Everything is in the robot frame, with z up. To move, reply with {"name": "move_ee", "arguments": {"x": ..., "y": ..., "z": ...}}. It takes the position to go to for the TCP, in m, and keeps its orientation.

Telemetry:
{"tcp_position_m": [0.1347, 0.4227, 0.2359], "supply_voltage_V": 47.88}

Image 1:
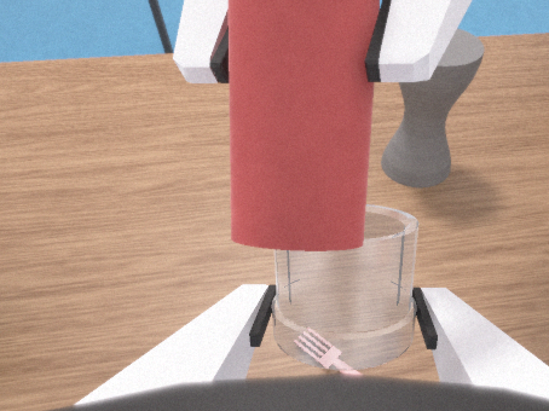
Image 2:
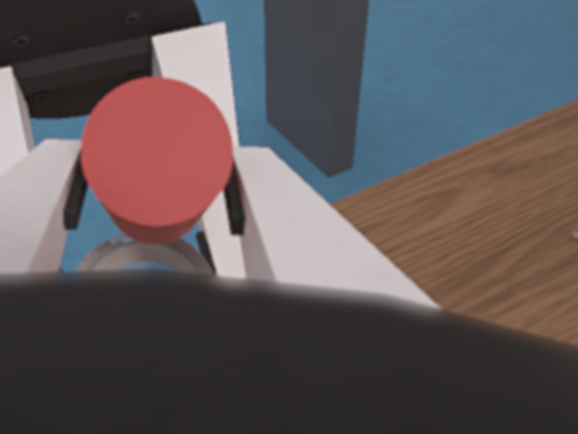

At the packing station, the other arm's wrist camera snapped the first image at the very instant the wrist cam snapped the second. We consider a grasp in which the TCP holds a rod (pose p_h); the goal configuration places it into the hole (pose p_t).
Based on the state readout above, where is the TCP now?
[0.1347, 0.4227, 0.2359]
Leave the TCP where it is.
{"name": "move_ee", "arguments": {"x": 0.1347, "y": 0.4227, "z": 0.2359}}
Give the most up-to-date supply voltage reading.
47.88 V
